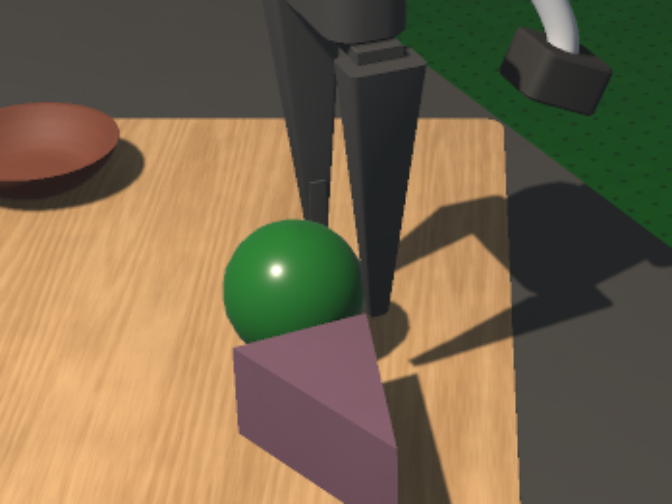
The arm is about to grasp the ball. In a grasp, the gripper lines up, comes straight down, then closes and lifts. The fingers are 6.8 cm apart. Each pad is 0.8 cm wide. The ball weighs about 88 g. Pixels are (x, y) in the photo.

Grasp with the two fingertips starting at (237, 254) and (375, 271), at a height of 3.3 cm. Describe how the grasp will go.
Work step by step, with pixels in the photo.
Way in: clear.
The fingers overlap it by 2.4 cm from their tips.
They meet a corner or a slope.
That's too steep for friction to hold.
Answer: It slips out as the fingers close.
